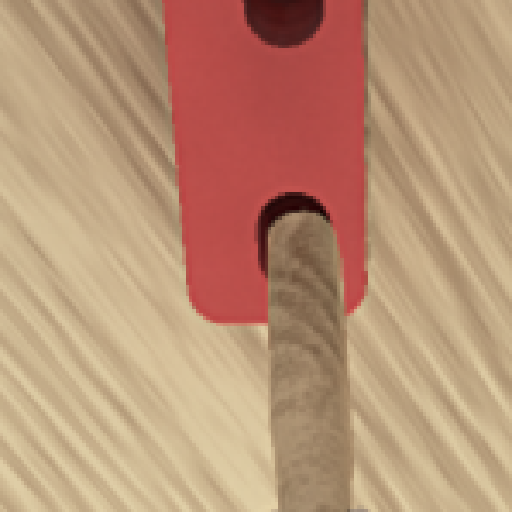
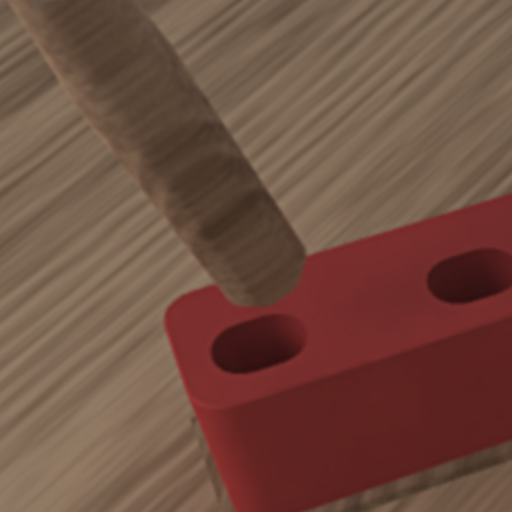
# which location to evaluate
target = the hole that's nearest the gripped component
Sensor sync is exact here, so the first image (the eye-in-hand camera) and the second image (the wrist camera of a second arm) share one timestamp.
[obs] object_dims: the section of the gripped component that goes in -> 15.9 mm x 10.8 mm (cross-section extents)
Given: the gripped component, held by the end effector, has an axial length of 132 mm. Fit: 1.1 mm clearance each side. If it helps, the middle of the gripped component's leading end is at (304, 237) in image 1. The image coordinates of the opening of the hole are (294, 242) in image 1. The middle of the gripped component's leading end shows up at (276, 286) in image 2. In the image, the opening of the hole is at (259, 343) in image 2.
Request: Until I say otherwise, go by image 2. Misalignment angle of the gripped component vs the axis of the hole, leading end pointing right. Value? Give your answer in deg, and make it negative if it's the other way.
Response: 16

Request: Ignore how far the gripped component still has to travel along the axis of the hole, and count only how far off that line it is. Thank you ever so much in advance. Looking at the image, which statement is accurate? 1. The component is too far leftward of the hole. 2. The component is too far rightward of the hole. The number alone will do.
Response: 2

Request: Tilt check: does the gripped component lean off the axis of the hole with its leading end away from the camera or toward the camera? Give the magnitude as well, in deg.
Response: Away, 1°

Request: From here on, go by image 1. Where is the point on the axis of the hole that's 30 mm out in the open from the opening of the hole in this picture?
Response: (296, 311)

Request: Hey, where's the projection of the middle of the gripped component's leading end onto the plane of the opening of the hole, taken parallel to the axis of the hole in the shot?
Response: (303, 210)

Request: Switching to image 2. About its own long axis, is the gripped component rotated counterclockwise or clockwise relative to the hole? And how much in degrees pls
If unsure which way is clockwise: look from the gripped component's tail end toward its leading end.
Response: Counterclockwise, 10°

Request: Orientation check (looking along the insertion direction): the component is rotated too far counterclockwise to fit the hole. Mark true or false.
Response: True

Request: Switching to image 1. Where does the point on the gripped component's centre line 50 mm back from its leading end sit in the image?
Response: (313, 454)

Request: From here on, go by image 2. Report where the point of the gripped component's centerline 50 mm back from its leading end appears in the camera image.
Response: (106, 51)

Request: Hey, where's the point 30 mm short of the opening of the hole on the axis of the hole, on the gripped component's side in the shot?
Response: (218, 212)

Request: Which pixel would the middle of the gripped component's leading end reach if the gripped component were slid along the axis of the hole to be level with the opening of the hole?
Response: (291, 340)

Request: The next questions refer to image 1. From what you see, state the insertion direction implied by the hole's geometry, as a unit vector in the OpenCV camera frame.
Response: [-0.02, -0.49, 0.87]
